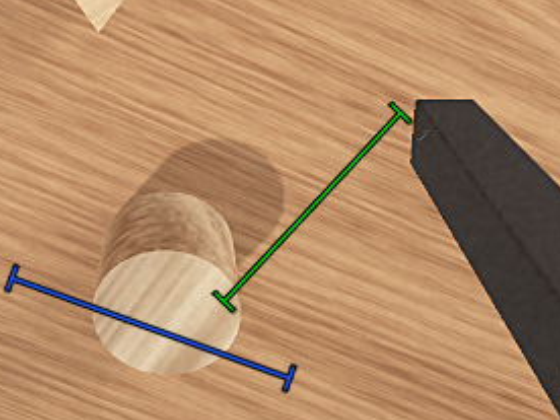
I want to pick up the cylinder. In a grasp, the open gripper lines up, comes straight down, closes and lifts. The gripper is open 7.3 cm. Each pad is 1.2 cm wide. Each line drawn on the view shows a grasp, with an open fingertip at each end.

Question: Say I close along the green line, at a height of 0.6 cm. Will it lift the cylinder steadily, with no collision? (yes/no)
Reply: no
